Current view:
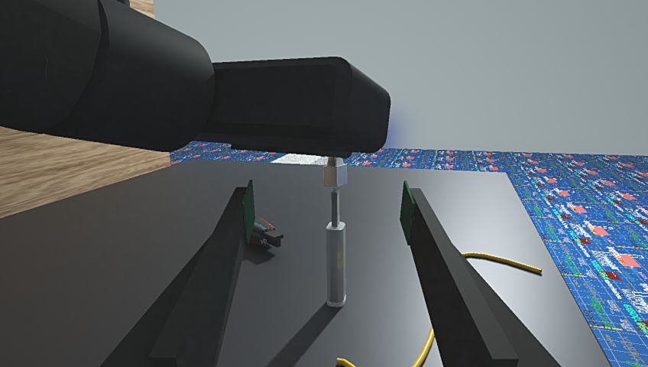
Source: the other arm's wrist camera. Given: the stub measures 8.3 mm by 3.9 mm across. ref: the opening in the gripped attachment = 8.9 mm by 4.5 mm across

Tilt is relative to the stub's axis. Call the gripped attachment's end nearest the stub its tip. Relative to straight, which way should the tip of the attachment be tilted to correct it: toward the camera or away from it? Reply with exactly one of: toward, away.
away

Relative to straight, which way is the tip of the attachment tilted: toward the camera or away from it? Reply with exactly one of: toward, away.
toward
